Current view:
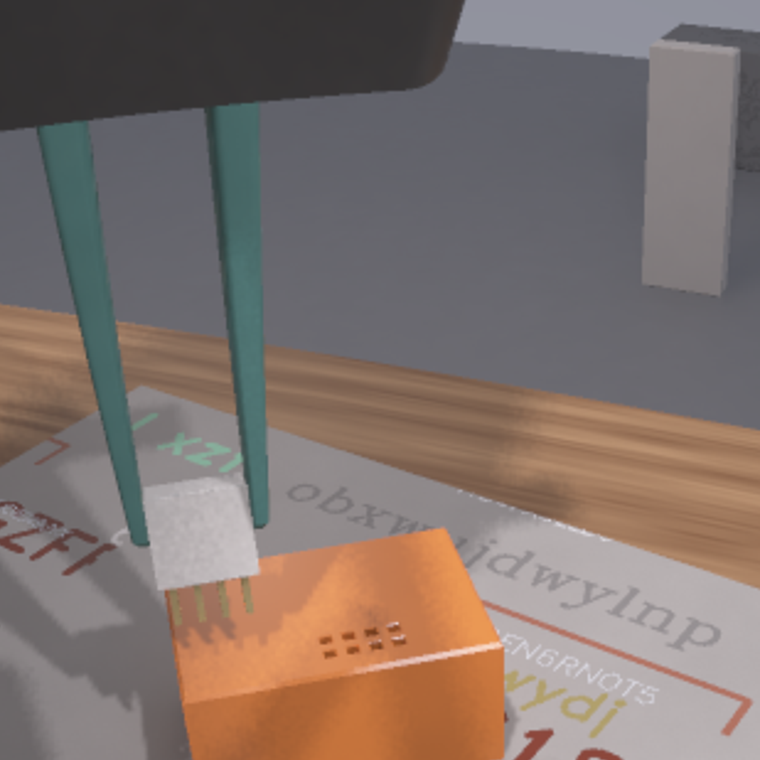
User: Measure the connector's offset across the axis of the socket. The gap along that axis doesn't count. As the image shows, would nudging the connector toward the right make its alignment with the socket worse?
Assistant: No
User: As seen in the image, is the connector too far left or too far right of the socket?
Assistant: Too far left
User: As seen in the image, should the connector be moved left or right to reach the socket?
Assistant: Right
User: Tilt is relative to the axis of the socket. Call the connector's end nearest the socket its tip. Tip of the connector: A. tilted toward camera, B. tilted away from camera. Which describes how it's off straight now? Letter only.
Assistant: A
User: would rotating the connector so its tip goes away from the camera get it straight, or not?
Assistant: yes
